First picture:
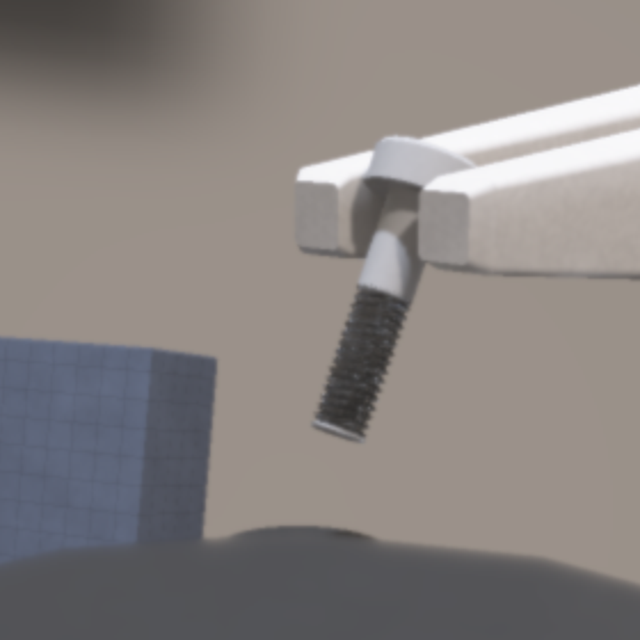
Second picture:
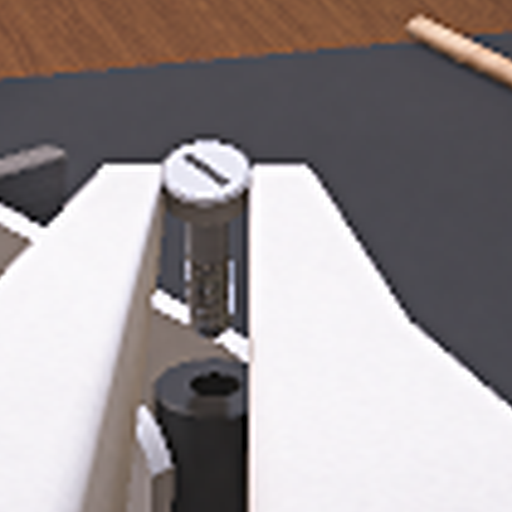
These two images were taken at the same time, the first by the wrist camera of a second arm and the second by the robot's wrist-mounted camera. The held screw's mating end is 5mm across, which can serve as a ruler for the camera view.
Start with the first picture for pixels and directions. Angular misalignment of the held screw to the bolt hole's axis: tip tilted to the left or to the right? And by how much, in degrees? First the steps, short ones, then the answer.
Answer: Tip at (337, 434)
20 mm back along its center line: (414, 208)
If it were straight, that would be at (342, 190)
The difference has a component of 73.9 px to the right
At about 12.23 px/mm, that's 73.9 / 12.23 = 6.0 mm
Its tail end leans asin(6.0 / 20) = 17° that way, so its tip points to the left
Answer: Left, 17°
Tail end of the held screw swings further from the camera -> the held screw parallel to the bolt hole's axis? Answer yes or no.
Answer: No
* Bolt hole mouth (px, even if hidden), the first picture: (303, 547)
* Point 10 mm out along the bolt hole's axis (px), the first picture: (305, 429)
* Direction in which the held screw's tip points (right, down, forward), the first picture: [-0.32, 0.95, -0.03]
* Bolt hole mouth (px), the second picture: (215, 384)
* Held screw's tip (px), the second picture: (209, 323)
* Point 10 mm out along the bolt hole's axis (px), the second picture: (216, 307)
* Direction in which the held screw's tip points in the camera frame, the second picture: [0.01, 0.78, 0.62]
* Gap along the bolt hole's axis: 9.3 mm
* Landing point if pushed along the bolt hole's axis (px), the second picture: (208, 396)
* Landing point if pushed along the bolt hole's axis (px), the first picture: (334, 542)
